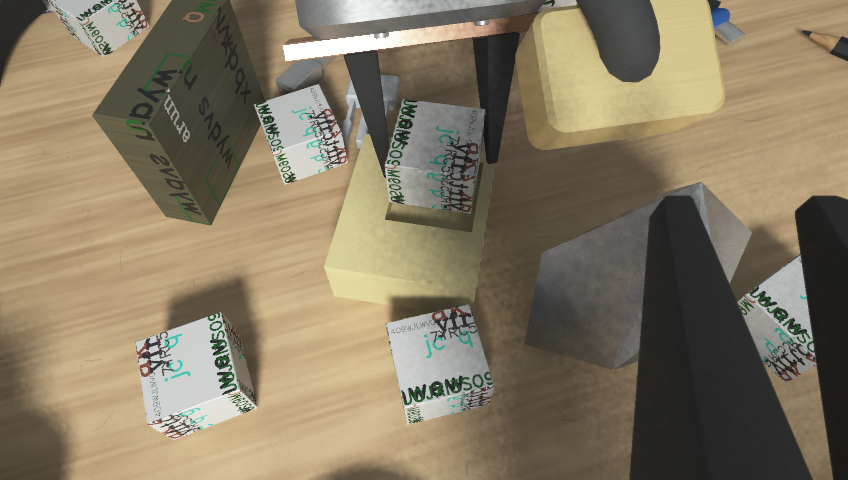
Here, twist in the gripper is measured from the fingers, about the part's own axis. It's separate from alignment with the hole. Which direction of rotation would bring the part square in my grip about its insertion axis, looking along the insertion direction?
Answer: Counterclockwise
